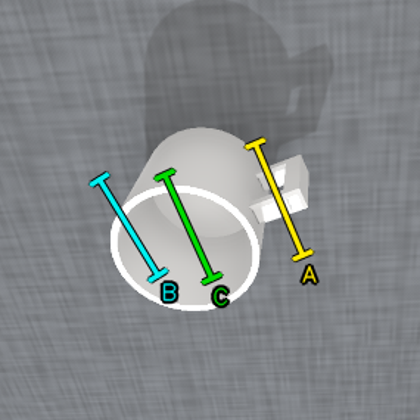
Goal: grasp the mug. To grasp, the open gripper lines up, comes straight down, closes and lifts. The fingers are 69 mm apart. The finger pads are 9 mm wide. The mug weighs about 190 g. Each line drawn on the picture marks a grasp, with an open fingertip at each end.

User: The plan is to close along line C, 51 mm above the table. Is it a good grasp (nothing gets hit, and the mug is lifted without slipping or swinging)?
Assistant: No
